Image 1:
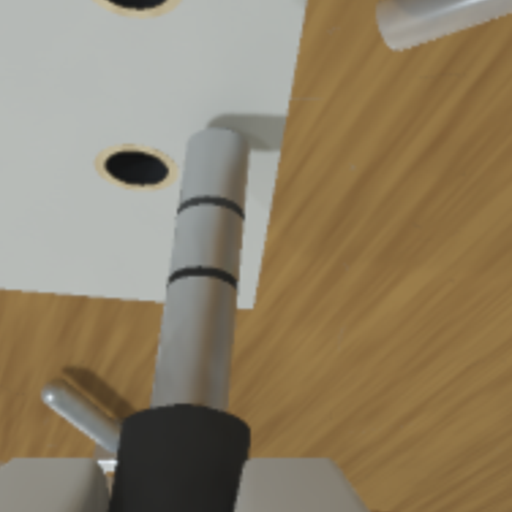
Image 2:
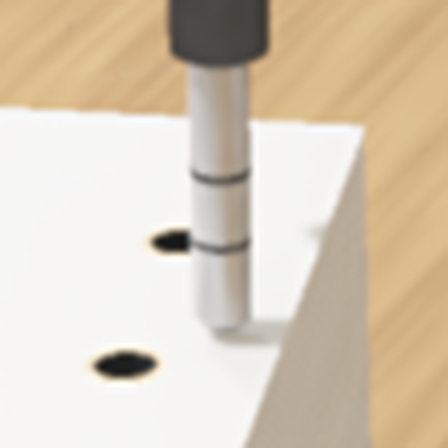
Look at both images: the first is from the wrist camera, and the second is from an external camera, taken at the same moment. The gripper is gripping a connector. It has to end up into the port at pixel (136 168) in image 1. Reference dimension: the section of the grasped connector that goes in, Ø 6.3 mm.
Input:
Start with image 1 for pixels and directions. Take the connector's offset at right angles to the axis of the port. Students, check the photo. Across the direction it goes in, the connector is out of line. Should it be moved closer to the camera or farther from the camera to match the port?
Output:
Farther
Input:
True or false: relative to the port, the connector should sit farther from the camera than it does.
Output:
True
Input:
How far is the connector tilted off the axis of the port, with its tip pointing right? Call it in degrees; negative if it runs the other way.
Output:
-1
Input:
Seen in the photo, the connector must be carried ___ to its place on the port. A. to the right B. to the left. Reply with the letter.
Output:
B
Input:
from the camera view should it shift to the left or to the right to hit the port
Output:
to the left
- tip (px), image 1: (219, 140)
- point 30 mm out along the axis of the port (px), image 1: (82, 447)
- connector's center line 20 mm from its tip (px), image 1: (199, 319)
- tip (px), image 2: (222, 322)
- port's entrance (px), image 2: (125, 365)
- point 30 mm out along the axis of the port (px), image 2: (113, 91)
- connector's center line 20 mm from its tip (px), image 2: (220, 140)
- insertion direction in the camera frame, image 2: [0.02, 0.95, 0.32]
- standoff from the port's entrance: 1.1 mm
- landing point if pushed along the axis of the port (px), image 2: (223, 332)
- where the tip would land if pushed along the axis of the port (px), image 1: (220, 131)
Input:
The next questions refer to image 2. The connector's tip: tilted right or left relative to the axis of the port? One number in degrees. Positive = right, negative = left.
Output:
-1
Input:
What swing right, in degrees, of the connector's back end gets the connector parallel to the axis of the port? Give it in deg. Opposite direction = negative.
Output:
-1
